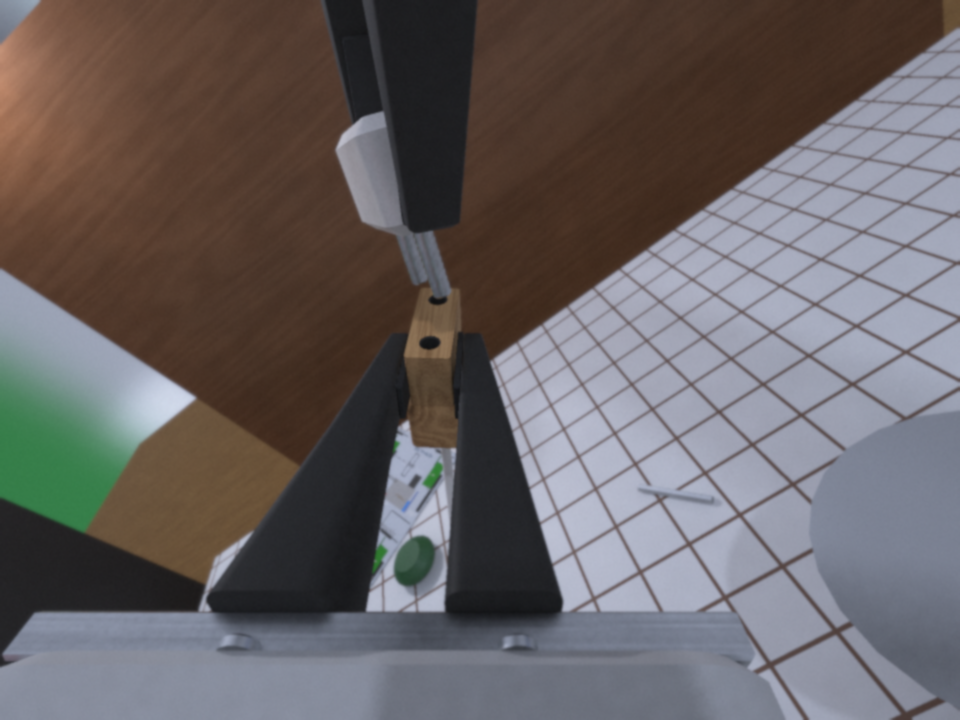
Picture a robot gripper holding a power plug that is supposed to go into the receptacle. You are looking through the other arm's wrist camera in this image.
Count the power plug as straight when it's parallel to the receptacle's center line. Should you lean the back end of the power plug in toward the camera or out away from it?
toward
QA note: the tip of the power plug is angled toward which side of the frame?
Right
